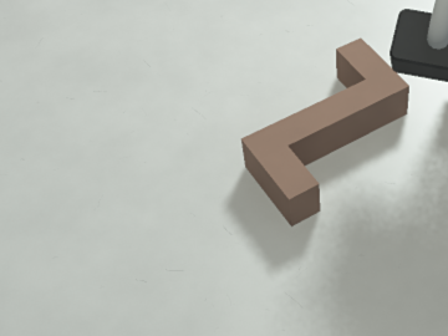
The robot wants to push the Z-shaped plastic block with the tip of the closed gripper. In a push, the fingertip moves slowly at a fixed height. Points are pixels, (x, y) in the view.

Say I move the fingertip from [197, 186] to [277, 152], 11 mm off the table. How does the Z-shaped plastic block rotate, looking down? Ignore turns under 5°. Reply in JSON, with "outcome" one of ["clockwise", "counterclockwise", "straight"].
{"outcome": "straight"}
